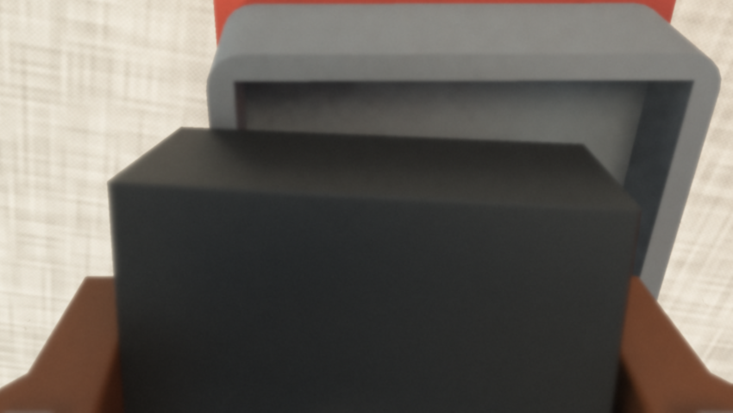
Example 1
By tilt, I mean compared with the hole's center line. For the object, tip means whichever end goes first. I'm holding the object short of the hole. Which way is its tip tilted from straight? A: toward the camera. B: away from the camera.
B
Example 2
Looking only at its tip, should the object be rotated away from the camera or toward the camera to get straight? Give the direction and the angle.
Toward the camera, 16°
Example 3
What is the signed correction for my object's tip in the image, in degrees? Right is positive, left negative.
-4°
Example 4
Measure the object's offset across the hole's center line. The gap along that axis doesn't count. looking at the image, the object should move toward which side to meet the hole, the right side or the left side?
the right side
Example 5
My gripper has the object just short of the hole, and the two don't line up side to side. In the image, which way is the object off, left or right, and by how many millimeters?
Left, 12.1 mm
